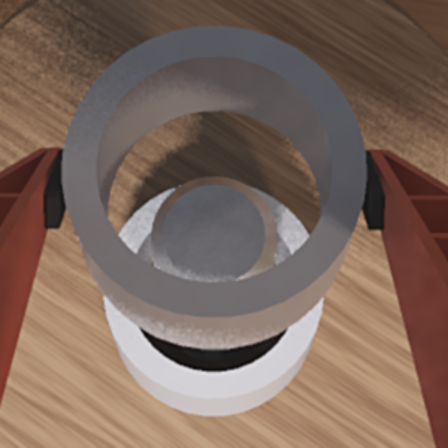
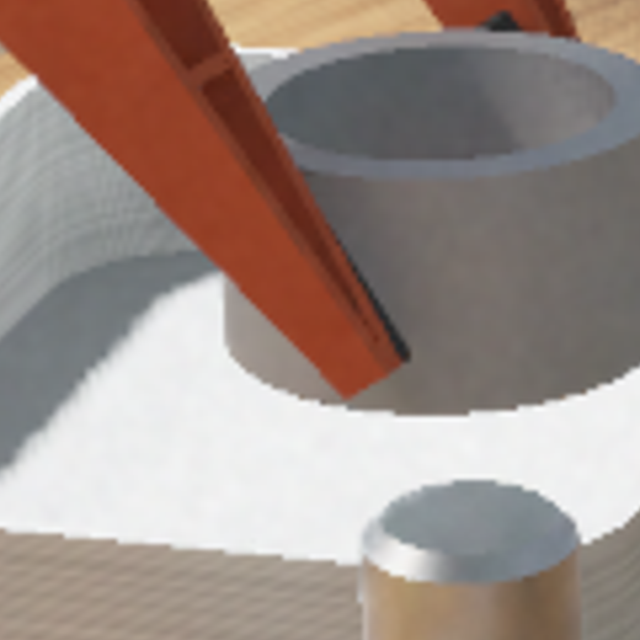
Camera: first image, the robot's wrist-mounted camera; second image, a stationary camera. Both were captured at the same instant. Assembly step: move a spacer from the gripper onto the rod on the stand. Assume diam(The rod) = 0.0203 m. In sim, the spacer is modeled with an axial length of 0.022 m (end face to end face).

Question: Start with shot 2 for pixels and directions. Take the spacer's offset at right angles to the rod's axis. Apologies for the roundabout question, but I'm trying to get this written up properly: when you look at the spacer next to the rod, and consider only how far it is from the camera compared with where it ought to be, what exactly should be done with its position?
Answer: Move it closer to the camera
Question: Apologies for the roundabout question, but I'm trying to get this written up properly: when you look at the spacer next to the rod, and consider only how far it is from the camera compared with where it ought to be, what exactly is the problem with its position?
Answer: It's too far from the camera
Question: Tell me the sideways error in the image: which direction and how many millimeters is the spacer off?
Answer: Left, 1 mm
